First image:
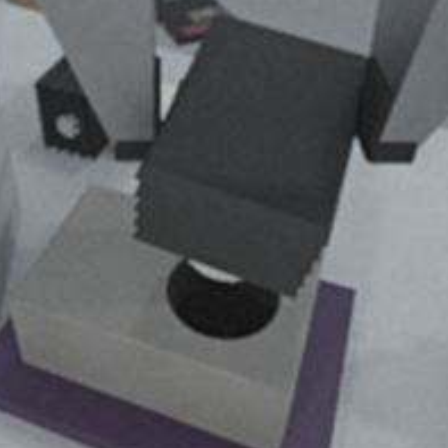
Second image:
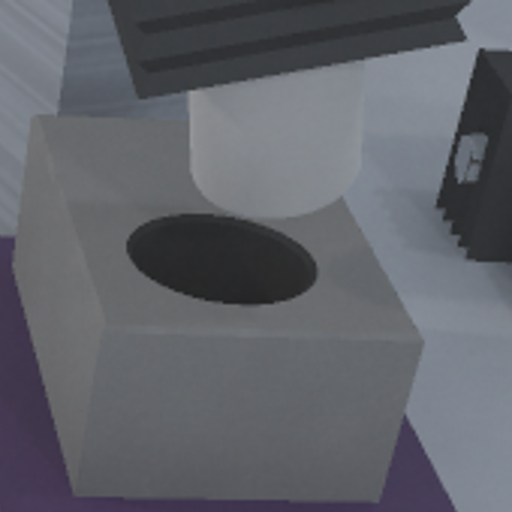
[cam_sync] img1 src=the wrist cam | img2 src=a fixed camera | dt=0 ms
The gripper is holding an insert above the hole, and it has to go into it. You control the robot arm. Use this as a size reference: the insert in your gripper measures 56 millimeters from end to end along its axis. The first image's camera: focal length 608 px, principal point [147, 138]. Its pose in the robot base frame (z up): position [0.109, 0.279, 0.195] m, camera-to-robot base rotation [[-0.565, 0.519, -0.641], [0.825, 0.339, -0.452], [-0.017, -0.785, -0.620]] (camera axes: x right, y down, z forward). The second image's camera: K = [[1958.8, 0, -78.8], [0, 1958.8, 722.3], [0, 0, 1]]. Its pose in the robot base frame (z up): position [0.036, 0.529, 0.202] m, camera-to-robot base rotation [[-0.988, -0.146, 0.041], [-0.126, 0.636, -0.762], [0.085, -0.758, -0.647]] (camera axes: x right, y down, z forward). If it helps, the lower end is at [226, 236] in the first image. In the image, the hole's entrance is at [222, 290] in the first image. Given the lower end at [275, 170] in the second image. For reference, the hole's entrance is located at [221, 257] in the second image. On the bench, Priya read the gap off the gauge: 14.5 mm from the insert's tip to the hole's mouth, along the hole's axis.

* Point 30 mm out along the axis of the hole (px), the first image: [230, 213]
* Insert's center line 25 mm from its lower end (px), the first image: [241, 188]
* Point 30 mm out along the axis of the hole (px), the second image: [258, 77]
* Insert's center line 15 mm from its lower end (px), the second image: [275, 86]
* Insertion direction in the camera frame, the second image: [-0.09, 0.76, 0.65]
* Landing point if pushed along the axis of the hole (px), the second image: [257, 254]
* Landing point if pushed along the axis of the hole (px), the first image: [223, 271]
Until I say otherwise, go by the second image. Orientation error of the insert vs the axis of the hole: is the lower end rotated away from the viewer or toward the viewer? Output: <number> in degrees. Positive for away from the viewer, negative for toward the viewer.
+12
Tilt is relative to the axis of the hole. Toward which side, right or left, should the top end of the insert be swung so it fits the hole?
right
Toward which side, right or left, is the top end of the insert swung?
left
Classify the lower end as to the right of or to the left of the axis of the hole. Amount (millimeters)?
Right, 5.5 mm
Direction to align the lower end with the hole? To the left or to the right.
Left
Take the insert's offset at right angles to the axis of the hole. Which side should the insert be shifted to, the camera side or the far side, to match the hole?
The camera side, 3.6 mm.
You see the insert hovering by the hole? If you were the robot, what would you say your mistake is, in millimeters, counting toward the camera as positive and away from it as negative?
-3.6 mm
